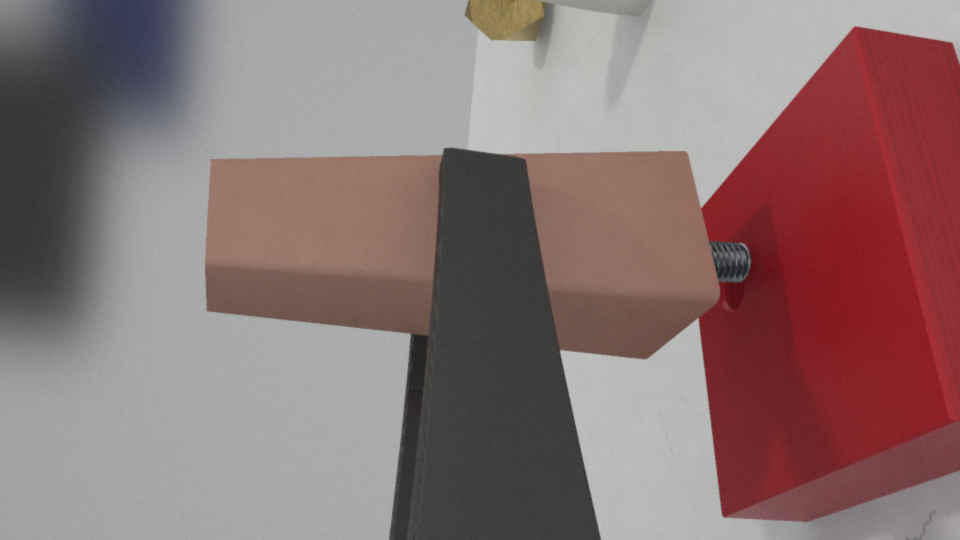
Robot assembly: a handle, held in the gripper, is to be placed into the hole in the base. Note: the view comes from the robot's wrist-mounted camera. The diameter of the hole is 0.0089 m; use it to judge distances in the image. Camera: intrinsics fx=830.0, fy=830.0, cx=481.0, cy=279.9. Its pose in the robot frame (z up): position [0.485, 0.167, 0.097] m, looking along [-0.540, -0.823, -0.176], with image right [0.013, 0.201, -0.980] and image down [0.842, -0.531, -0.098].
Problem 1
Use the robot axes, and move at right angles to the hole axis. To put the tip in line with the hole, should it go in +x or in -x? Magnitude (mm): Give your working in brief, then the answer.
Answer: Move down in the image ≈ 4.9 mm, along [0.81, -0.58, 0.00]
Move away from the camera ≈ 4.1 mm, along [-0.58, -0.81, 0.00]
x: 4.9 × 0.81 + 4.1 × -0.58 = 1.6 mm
=> +x, 1.6 mm
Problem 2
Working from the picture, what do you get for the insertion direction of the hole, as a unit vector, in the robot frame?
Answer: [0.00, 0.00, -1.00]
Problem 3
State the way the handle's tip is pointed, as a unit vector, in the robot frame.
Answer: [-0.11, -0.06, -0.99]
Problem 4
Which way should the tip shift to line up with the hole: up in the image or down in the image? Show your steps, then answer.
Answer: Tip at (740, 262), hole at (732, 286)
Gap along the axis ≈ 1.1 mm
Pushed straight in, it lands at (745, 263)
Its miss has a component of 24.8 px up in the image
Scale that way ≈ 5.07 px/mm
Offset = 24.8 / 5.07 = 4.9 mm
=> Down
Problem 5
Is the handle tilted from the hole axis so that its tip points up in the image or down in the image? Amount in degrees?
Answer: Up, 3°
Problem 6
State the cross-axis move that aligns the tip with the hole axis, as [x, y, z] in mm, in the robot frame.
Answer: [1.6, -6.2, 0.0]
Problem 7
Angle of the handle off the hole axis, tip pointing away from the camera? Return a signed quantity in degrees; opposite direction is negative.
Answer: 6
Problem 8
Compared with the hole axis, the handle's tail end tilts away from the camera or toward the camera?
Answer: Toward
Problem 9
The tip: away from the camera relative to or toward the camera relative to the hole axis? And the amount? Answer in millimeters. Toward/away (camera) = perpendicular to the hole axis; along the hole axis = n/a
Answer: Toward, 4.1 mm
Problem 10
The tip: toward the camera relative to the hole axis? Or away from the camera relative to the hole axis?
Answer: Toward
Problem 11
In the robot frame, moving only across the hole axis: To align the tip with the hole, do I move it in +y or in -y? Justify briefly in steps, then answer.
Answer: Move down in the image ≈ 4.9 mm, along [0.81, -0.58, 0.00]
Move away from the camera ≈ 4.1 mm, along [-0.58, -0.81, 0.00]
y: 4.9 × -0.58 + 4.1 × -0.81 = -6.2 mm
=> -y
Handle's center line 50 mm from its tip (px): (495, 250)
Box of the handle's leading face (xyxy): [729, 243, 752, 282]
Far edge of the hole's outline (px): (722, 285)
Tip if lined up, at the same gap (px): (727, 286)
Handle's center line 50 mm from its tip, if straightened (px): (489, 235)
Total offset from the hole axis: 6.4 mm
